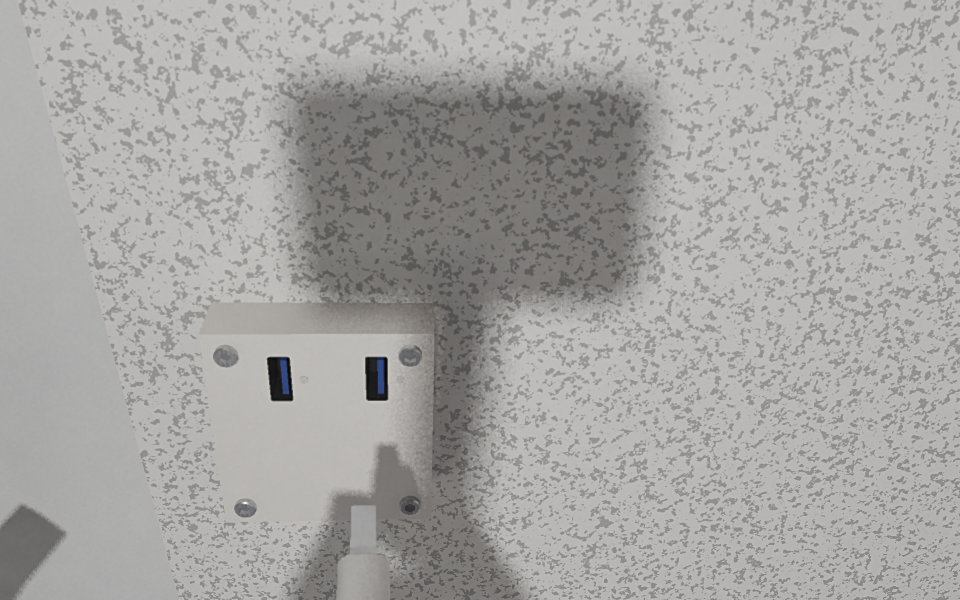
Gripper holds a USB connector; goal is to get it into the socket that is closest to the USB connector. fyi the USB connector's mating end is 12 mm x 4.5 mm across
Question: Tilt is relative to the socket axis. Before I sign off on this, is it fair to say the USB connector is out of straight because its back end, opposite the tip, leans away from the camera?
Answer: Yes
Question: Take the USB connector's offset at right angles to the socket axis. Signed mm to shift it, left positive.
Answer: -1 mm
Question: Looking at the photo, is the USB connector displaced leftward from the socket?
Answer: Yes
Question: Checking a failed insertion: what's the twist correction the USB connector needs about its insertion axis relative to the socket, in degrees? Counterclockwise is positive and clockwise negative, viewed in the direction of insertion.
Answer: 3.2°
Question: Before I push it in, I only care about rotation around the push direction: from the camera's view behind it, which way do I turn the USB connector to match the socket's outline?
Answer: Counterclockwise
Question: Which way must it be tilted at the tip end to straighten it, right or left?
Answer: right
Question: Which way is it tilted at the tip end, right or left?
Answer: left
